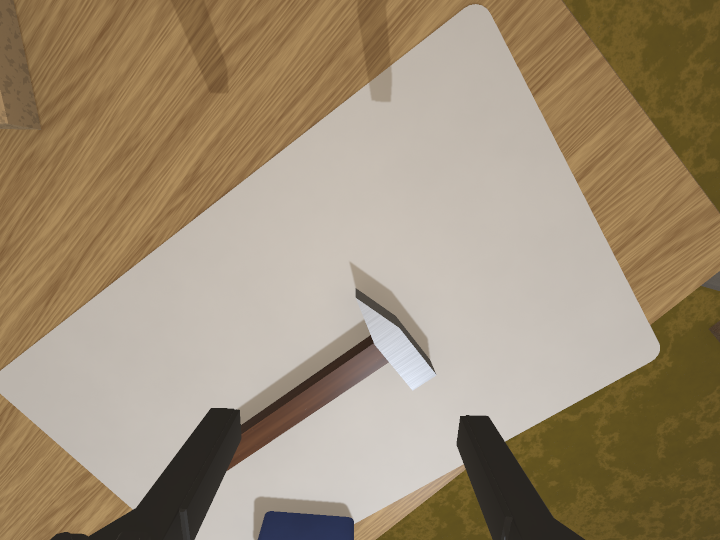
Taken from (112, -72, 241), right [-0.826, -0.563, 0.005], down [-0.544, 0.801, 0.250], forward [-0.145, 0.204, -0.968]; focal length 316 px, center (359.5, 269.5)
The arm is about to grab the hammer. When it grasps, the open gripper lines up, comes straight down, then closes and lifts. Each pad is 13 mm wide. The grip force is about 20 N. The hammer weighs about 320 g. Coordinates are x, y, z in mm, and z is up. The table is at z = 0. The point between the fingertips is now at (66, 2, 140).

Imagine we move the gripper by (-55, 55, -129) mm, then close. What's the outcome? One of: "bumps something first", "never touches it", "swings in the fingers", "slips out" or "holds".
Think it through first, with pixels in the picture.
Open fingertips: (322, 390) and (421, 393)
Their height above the table: 11 mm
Way in: a finger hits the hammer at (320, 388).
Answer: bumps something first
